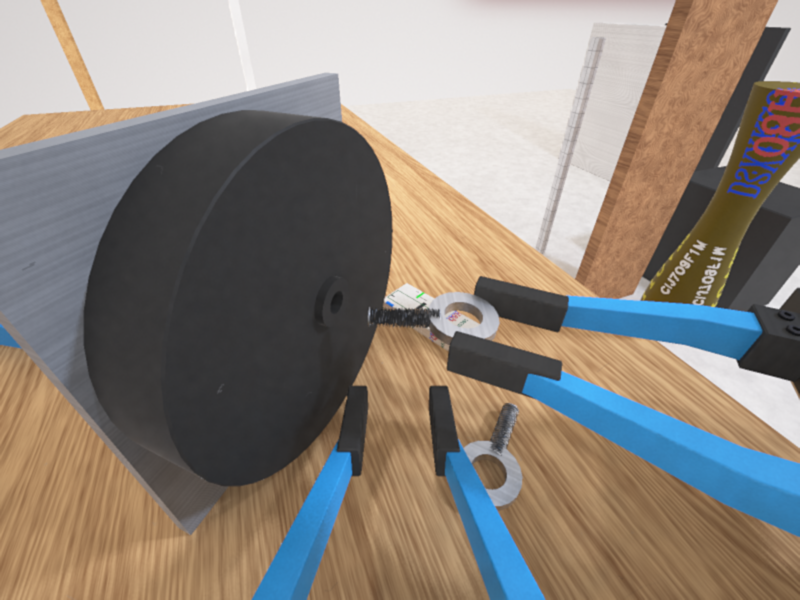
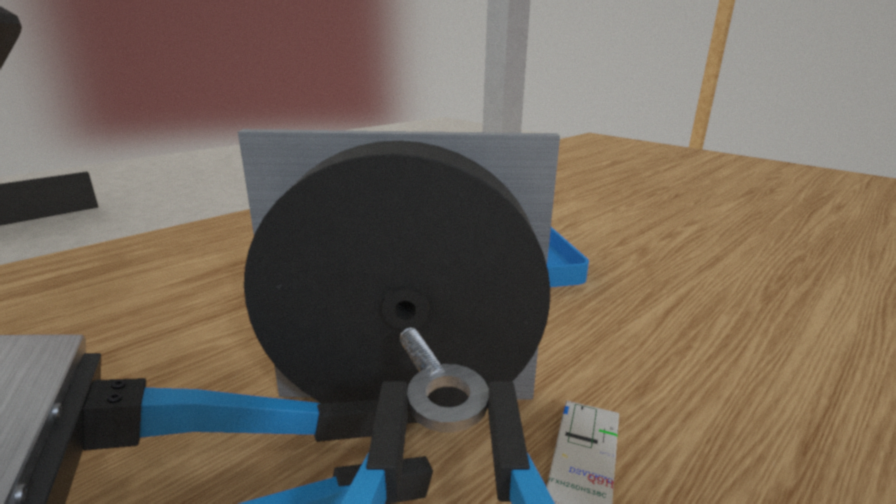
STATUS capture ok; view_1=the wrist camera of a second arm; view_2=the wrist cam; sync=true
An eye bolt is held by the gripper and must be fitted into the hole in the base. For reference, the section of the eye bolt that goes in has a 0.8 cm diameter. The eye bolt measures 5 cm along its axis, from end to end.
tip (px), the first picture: (368, 316)
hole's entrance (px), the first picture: (336, 302)
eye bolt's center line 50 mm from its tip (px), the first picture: (496, 319)
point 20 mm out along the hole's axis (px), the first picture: (384, 316)
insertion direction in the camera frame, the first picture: [-0.92, -0.24, 0.31]
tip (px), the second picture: (408, 335)
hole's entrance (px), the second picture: (405, 310)
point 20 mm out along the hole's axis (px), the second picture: (401, 337)
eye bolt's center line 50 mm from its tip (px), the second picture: (466, 424)
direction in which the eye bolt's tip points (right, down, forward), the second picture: [-0.43, -0.42, 0.80]
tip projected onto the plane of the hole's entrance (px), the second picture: (410, 319)
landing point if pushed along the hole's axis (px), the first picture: (340, 308)
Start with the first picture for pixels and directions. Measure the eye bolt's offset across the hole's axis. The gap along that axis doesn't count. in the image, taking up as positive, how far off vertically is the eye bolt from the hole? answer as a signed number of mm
-1.8 mm
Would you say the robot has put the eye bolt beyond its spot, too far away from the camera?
Yes
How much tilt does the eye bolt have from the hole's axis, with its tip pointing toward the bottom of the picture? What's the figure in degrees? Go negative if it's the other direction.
15
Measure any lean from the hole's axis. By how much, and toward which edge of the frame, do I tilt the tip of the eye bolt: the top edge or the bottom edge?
15° toward the top edge
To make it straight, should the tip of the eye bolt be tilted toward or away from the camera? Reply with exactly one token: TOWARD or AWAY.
AWAY
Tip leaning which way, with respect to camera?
Toward the camera.
